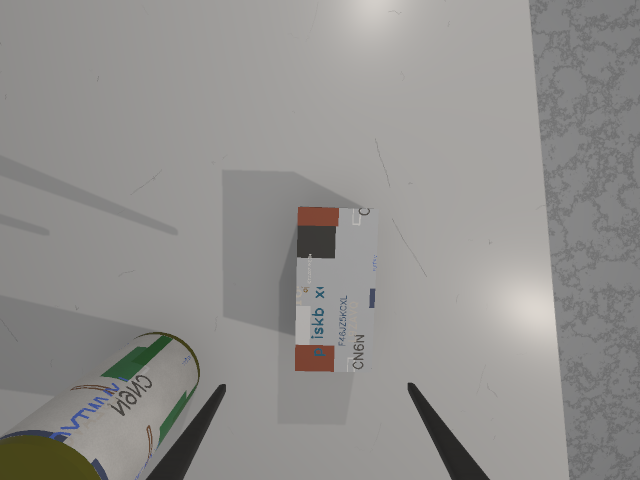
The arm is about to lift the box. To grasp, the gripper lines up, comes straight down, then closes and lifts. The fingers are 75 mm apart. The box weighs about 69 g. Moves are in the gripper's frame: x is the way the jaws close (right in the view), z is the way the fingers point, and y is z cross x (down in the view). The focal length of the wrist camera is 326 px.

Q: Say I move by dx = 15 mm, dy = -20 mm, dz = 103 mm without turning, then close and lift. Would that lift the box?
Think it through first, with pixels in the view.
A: Open fingertips: (285, 281) and (388, 281)
Their height above the table: 21 mm
Way in: clear.
The fingers overlap it by 33 mm from their tips.
Width at the pads: 49 mm
Once gripped, the pads press on it head-on.
Weight: about 69 g
Center of mass: (333, 282), 1 mm horizontally from the middle of where it's gripped
The pads can hold that.
Answer: Yes

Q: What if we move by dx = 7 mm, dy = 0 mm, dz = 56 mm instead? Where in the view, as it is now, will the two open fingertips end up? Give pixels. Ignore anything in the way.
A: (264, 334) and (392, 333)

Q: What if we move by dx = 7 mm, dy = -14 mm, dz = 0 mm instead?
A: (243, 355) and (426, 353)

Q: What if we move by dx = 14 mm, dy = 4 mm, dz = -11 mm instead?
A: (255, 412) and (451, 410)
